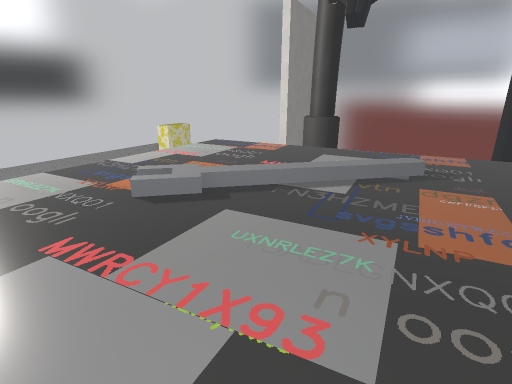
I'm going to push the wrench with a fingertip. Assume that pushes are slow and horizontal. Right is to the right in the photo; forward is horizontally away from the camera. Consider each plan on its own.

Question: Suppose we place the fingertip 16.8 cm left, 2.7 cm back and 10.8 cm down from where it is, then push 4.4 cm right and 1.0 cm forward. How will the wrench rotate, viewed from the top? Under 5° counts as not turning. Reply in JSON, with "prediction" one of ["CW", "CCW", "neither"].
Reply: {"prediction": "neither"}

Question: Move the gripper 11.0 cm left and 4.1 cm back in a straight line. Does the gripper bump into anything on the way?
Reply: No

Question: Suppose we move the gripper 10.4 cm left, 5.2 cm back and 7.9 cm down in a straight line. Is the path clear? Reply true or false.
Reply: true

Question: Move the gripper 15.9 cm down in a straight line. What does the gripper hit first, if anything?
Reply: The wrench

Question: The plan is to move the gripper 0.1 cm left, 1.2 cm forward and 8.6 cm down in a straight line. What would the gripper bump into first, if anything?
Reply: Nothing

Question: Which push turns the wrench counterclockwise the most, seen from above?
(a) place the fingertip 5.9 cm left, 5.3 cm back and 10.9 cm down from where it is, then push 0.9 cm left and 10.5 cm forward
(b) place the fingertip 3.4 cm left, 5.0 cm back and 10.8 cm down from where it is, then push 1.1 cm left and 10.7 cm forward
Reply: (b)

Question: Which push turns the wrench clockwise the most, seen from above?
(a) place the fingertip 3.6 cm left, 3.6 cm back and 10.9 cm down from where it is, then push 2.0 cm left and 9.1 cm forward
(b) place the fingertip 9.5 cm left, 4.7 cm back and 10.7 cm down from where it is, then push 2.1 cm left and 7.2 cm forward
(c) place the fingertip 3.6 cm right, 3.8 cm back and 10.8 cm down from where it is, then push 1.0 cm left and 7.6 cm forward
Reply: (b)
